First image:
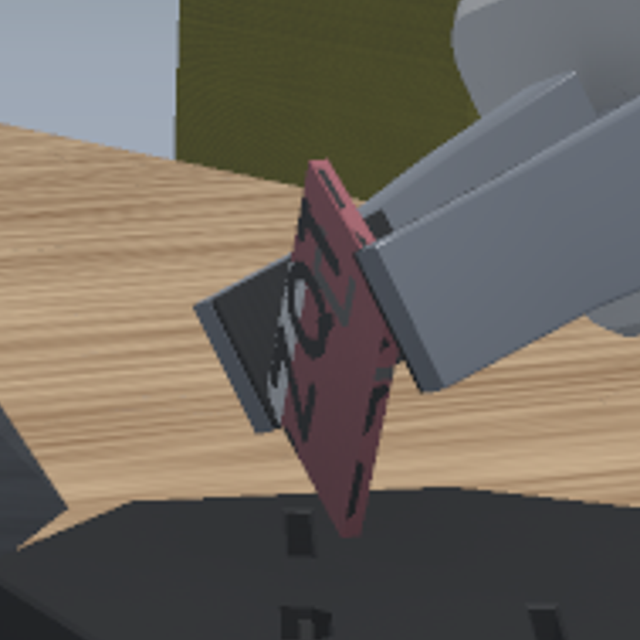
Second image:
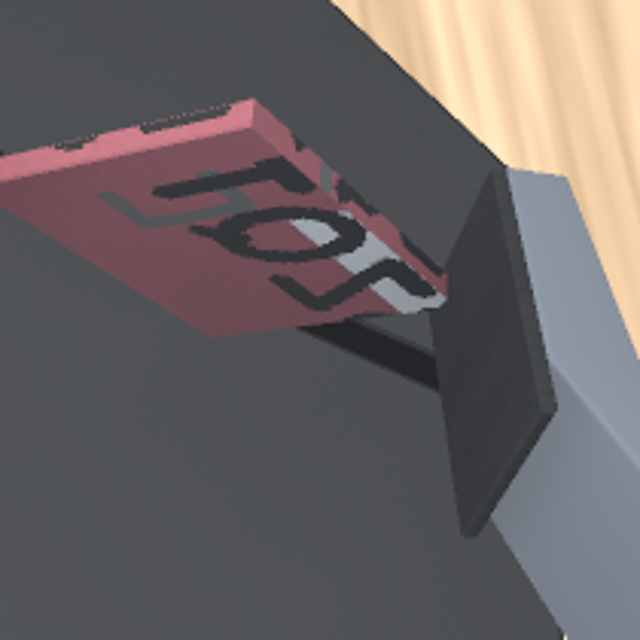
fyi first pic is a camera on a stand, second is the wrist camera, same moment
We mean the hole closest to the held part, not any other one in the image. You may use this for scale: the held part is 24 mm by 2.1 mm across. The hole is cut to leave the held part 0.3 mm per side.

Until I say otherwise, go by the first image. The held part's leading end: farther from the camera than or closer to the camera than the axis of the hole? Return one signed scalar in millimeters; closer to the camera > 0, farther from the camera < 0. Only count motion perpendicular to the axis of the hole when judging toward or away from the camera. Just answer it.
0.0
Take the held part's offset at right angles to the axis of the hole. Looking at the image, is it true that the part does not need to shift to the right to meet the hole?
Yes
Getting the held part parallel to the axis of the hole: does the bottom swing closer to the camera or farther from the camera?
Closer
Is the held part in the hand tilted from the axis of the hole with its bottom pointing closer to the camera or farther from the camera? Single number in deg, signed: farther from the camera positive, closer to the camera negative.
28
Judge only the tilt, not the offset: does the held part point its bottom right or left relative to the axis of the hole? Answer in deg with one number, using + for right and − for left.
-7
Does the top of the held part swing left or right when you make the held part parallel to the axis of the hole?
Left
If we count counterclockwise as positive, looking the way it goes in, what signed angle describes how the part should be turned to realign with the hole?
-22°
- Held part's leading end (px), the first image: (311, 466)
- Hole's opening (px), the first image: (299, 532)
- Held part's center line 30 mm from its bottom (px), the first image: (355, 242)
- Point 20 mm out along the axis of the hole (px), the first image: (307, 348)
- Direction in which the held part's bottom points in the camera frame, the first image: [-0.06, 0.75, 0.66]
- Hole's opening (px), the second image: (335, 327)
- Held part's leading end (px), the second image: (328, 312)
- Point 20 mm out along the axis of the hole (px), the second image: (332, 252)
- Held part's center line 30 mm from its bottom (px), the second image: (120, 157)
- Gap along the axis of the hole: 7.3 mm
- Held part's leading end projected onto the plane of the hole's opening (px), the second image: (330, 336)
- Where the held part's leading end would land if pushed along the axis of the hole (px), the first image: (308, 532)
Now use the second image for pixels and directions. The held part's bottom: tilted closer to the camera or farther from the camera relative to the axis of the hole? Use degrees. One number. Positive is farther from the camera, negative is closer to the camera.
-8
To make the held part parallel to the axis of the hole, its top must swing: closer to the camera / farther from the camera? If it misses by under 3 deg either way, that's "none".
Closer
